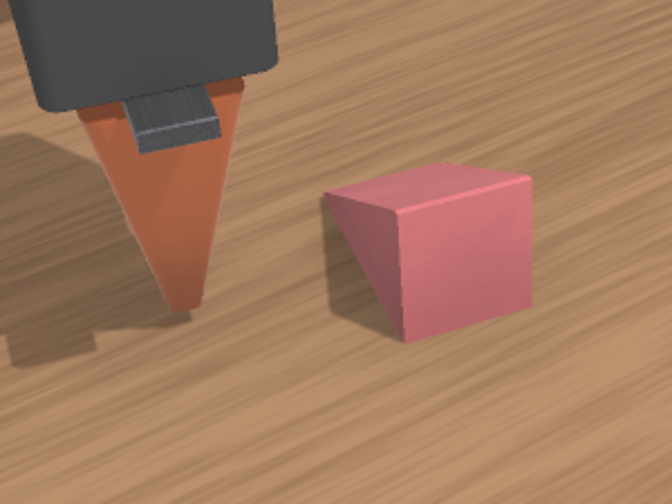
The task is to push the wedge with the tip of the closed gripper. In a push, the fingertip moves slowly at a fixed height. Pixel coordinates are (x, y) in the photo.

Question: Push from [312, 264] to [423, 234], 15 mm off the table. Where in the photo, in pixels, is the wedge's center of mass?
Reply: [435, 230]

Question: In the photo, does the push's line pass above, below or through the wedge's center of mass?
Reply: Through it

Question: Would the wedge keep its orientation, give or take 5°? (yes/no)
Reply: yes
